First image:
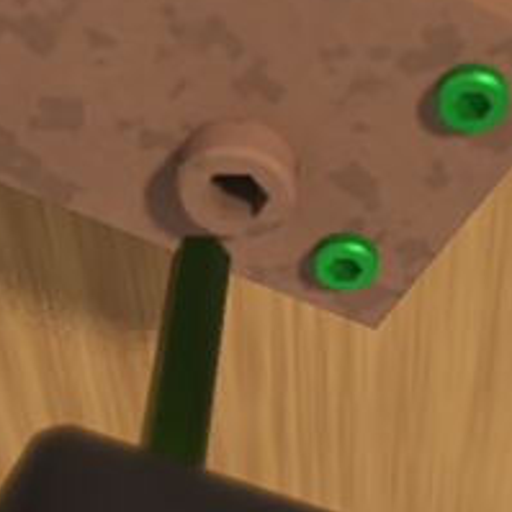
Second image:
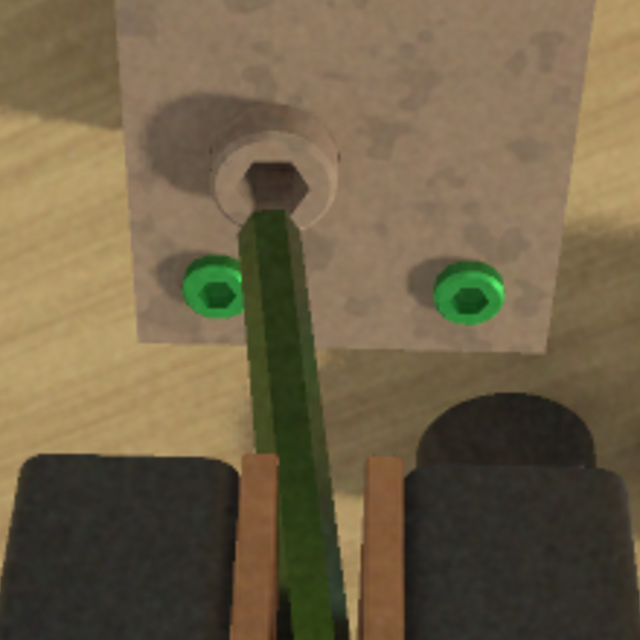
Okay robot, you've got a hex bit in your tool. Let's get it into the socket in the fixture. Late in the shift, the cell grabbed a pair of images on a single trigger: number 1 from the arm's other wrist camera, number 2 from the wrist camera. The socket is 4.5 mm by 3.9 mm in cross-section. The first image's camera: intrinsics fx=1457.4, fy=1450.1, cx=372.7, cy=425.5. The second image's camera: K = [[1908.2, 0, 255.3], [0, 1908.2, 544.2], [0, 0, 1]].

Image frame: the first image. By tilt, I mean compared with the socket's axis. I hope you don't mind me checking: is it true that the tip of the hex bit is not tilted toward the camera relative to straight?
Yes
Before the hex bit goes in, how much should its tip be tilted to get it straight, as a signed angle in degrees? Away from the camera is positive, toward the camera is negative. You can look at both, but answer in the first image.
-6°
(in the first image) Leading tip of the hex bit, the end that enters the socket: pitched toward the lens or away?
Away
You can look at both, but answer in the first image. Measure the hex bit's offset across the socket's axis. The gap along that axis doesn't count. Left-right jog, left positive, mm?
-1.6 mm
